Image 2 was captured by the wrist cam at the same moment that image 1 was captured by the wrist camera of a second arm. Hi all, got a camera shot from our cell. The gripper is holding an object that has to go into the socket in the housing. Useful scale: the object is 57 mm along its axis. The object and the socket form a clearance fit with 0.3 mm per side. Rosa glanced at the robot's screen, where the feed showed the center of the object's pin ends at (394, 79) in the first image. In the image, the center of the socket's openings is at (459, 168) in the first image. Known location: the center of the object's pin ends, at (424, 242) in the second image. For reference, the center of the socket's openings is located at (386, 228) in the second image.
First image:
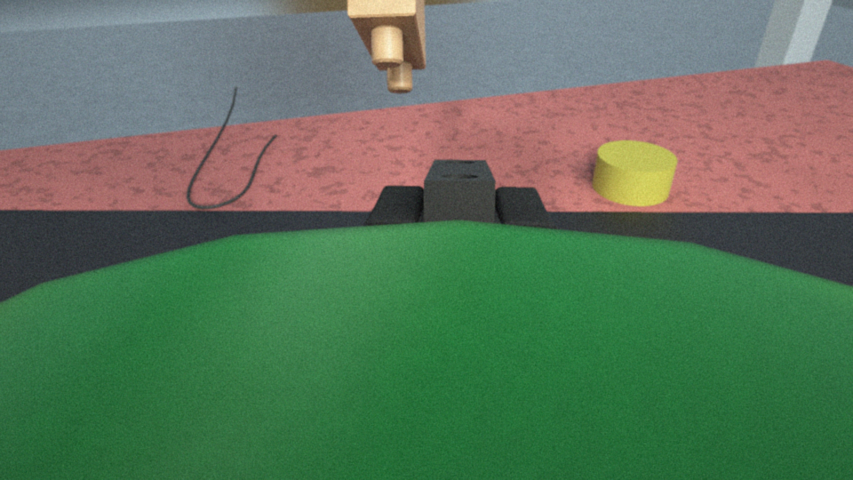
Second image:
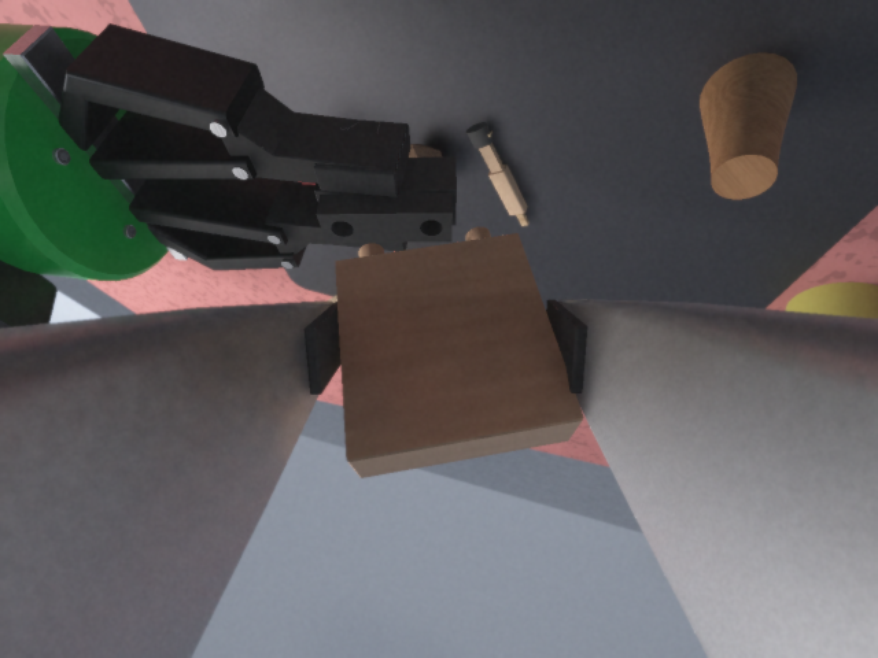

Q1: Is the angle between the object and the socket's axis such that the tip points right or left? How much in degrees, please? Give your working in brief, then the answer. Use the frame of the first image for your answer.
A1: Tip at (394, 79)
10 mm back along its center line: (393, 37)
If it were straight, that would be at (394, 35)
The difference has a component of 1.1 px left
At about 4.18 px/mm, that's 1.1 / 4.18 = 0.3 mm
Its tail end leans asin(0.3 / 10) = 2° that way, so its tip points right
So: Right, 2 deg

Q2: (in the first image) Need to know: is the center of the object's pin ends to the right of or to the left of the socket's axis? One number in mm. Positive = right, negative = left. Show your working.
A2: Tip at (394, 79), socket at (459, 168)
Gap along the axis ≈ 19.8 mm
Pushed straight in, it lands at (395, 162)
Its miss has a component of 64.4 px left
Scale that way ≈ 4.2 px/mm
Offset = 64.4 / 4.2 = 15.3 mm
So: -15.3

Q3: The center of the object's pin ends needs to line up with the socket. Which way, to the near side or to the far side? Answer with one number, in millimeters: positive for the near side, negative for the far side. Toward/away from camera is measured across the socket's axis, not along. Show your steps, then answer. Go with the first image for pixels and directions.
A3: The first image: tip at (394, 79), socket at (459, 168)
The second image: tip at (424, 242), socket at (386, 228)
Let g be the gap along the axis, d the offset away from the first image's camera, and s the offset to the right in the first image
s ≈ -15.3 mm
In the first image it looks 21.1 mm out along the axis: 0.99 g + 0.11 d + 0.01 s = 21.1
In the second image it looks 10.3 mm across the axis (right is positive): 0.97 d + 0.23 s = 10.3
Solving: g = 19.9 mm, d = 14.2 mm
So: +14.2

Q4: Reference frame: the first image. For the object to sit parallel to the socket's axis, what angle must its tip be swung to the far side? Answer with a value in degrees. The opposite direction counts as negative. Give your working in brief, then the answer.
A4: Tip at (394, 79)
10 mm back along its center line: (393, 37)
If it were straight, that would be at (394, 35)
The difference has a component of 1.0 px to the far side
At about 0.57 px/mm, that's 1.0 / 0.57 = 1.8 mm
Its tail end leans asin(1.8 / 10) = 10° that way, so its tip points to the near side
So: +10

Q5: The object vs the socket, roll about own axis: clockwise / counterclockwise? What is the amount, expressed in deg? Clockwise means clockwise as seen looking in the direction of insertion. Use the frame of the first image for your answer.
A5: Counterclockwise, 1 deg

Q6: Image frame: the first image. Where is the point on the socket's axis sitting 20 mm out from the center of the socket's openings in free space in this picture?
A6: (461, 76)

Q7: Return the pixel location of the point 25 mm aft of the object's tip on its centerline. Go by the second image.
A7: (440, 318)

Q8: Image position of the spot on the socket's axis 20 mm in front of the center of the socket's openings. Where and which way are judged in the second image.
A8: (382, 278)

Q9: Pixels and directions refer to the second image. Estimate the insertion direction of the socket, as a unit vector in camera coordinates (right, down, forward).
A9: [0.00, -0.87, 0.49]

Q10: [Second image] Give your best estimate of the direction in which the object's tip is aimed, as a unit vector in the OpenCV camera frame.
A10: [-0.17, -0.84, 0.52]

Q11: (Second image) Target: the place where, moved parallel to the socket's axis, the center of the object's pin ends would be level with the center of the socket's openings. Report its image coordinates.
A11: (425, 189)
